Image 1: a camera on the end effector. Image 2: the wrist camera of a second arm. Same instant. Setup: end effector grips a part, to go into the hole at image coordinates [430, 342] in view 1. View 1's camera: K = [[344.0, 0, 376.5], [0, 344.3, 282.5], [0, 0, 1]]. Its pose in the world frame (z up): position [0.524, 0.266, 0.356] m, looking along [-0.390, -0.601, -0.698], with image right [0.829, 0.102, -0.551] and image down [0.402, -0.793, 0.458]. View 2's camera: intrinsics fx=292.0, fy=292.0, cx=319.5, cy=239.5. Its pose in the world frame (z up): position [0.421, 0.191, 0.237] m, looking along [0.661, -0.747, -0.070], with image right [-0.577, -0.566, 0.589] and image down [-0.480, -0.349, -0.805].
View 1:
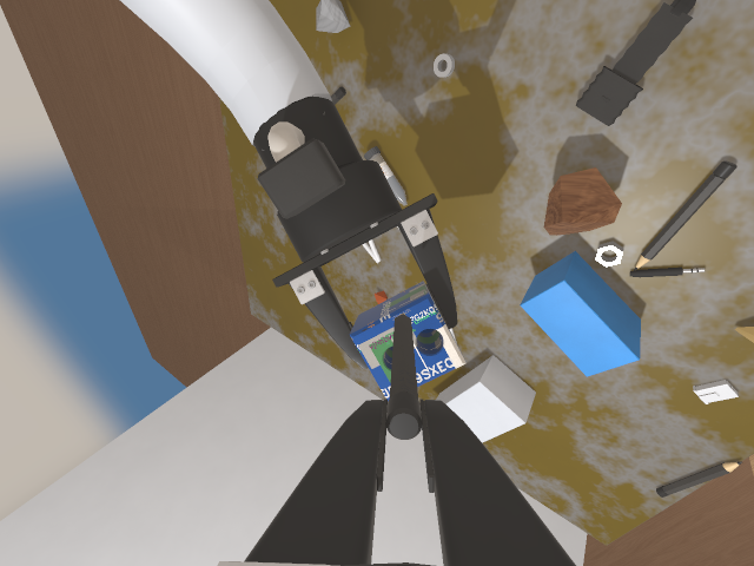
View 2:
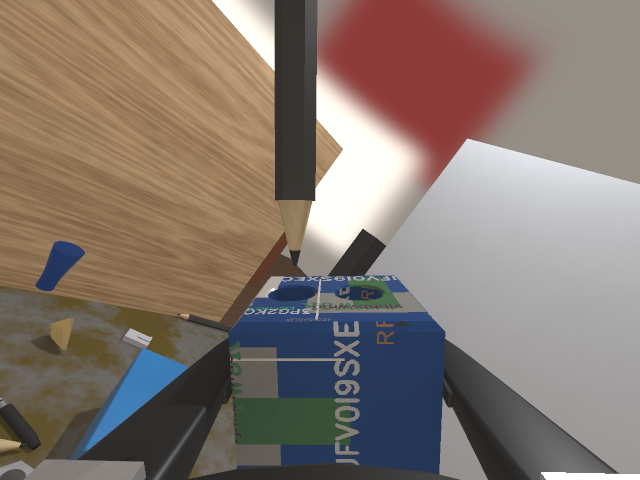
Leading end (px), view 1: [402, 313]
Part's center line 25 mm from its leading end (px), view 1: [402, 329]
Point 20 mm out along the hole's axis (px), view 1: [433, 354]
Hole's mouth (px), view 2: [291, 292]
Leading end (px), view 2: [294, 265]
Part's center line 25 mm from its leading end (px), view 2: [295, 161]
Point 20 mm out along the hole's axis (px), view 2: [289, 234]
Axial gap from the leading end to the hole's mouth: 15.5 mm
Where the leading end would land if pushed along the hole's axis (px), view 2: [296, 325]
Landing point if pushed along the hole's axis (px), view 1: [402, 307]
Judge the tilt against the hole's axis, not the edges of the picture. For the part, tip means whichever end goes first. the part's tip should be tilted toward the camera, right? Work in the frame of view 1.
no
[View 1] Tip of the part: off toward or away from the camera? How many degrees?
Toward, 3°
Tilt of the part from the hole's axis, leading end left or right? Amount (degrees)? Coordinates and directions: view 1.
Right, 1°
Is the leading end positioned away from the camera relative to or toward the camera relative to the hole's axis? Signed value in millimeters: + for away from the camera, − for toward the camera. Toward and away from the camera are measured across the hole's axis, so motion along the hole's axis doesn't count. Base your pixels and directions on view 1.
-24.0
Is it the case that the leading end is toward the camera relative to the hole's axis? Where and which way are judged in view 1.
Yes
